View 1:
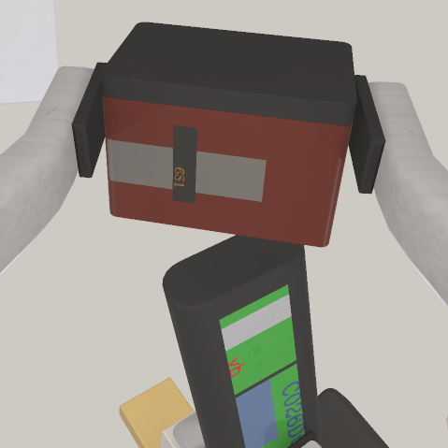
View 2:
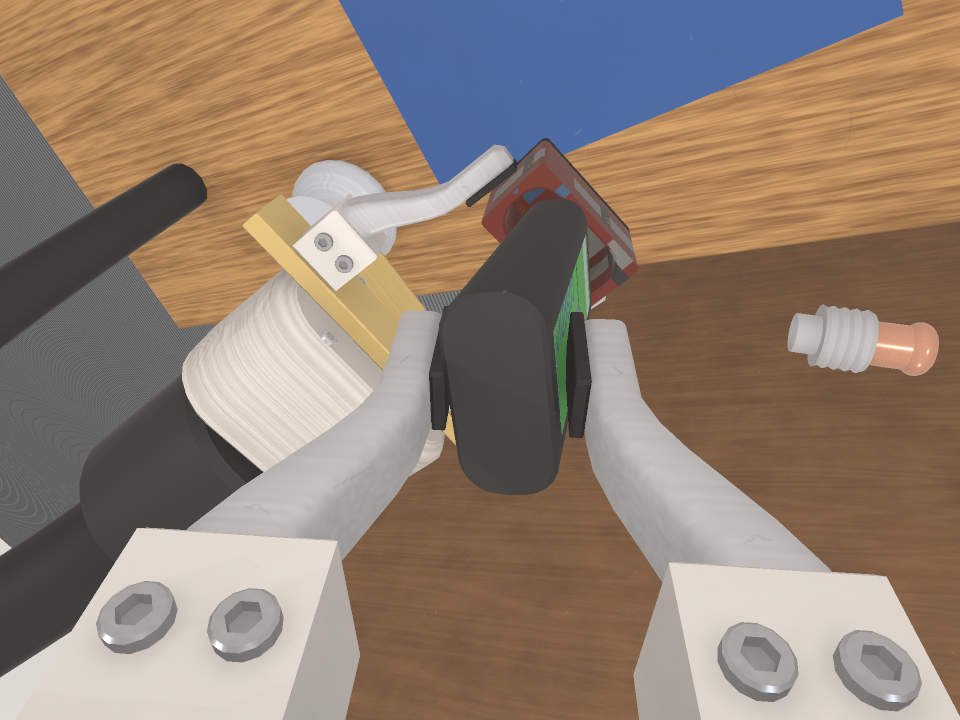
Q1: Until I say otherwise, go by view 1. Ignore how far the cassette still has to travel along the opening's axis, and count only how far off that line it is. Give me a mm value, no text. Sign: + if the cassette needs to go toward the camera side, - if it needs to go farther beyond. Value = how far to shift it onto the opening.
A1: 1.4
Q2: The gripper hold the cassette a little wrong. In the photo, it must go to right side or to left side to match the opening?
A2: Left side
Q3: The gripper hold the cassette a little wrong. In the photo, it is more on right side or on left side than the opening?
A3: Right side
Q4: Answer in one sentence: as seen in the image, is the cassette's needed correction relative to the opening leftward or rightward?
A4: Its needed correction is leftward.
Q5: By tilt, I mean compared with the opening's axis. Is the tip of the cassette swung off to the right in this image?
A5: No.
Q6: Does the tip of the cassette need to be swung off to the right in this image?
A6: Yes.
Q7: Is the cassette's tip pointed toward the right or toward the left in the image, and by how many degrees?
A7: Toward the left, 11°
